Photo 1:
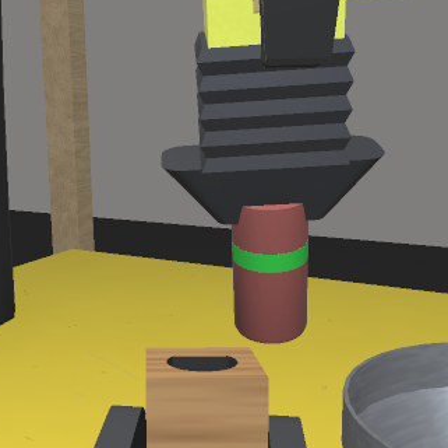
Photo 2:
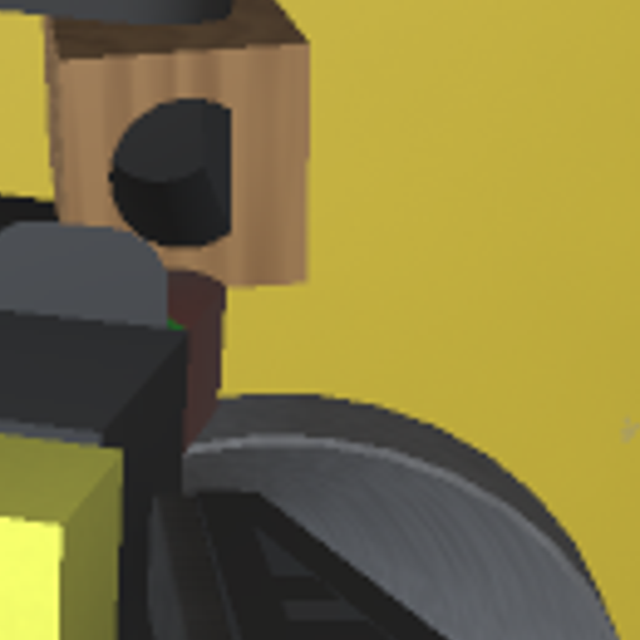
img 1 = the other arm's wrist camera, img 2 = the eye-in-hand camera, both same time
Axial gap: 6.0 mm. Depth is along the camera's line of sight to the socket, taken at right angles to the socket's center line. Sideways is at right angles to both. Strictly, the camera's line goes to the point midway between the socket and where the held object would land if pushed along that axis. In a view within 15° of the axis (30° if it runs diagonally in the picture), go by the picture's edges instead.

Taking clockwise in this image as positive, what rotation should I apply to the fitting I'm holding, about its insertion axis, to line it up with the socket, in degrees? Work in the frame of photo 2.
-4°
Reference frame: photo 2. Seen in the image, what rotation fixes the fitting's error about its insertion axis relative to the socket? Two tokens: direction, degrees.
anticlockwise 4
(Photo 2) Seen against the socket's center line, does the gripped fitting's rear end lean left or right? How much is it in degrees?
left, 18 deg
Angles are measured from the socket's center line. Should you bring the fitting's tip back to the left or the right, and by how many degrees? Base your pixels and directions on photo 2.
The left, 18°
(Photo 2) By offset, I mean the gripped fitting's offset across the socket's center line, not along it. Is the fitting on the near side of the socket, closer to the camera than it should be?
No
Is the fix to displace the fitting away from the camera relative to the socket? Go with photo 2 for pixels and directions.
No
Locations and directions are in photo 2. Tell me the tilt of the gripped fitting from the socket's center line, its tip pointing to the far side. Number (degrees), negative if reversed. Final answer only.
10
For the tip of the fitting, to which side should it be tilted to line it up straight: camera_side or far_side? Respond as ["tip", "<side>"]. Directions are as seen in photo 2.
["tip", "camera_side"]
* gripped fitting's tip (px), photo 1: [270, 324]
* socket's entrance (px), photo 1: [202, 361]
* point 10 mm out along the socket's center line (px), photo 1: [201, 298]
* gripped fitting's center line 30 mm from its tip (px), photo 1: [268, 136]
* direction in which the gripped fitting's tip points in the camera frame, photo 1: [0.08, 0.91, 0.40]
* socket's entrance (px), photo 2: [186, 175]
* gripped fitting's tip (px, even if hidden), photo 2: [182, 340]
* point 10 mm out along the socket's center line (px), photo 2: [201, 214]
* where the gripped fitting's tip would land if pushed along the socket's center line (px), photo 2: [173, 312]
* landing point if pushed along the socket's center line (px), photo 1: [270, 362]
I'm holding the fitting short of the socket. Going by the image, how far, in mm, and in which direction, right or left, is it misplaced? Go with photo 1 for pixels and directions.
10.5 mm, right
